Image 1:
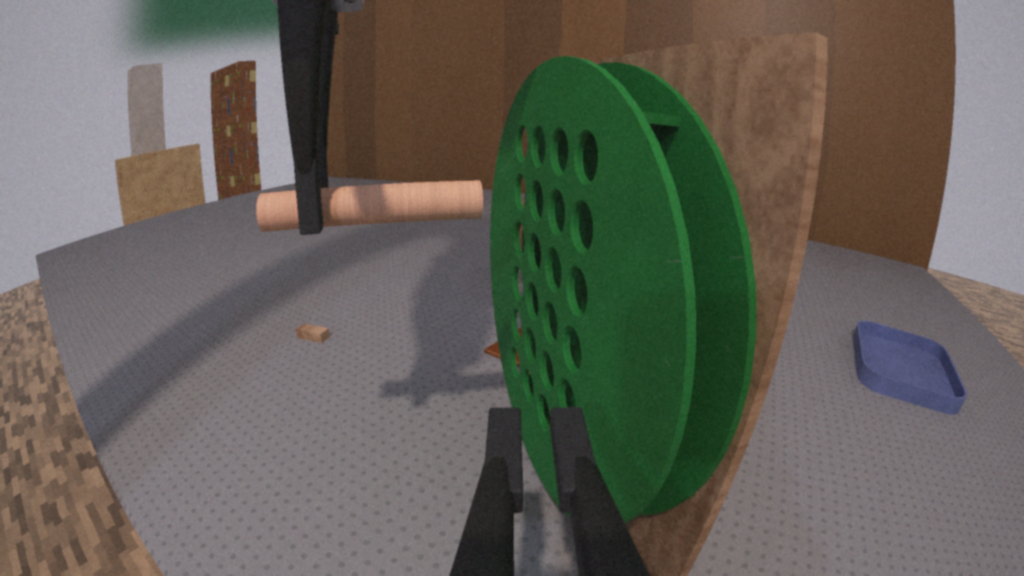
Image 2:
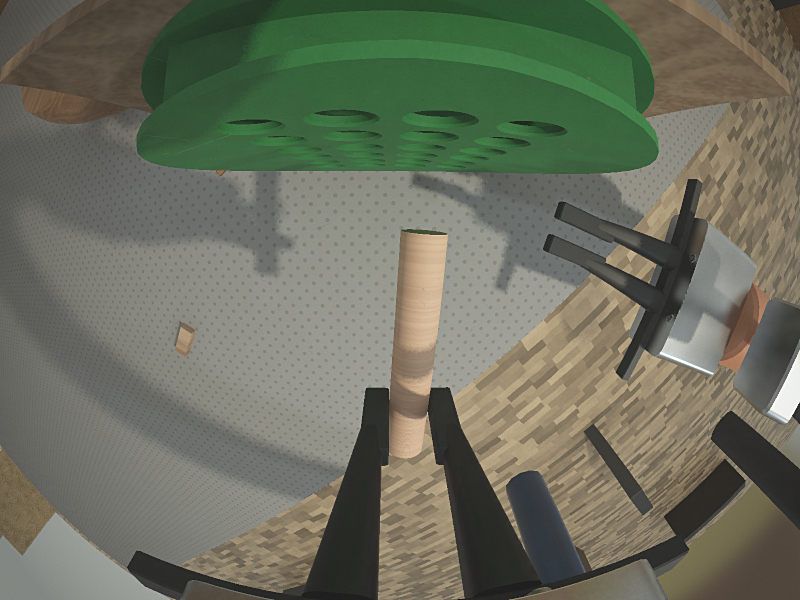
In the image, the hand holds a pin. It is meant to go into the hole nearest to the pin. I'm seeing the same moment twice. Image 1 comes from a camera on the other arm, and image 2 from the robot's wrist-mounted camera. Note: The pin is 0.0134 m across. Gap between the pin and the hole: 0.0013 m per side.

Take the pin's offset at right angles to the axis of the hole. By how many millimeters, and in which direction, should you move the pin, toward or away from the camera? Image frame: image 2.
5.3 mm away from the camera
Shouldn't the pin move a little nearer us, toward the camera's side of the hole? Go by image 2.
No
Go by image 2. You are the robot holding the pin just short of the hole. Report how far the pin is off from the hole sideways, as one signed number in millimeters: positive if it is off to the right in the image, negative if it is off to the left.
-1.1 mm
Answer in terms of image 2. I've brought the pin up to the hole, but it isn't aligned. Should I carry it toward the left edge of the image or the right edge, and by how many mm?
The right edge, 1.1 mm
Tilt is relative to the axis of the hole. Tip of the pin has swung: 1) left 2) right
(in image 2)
2
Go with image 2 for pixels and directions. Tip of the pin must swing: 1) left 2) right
1
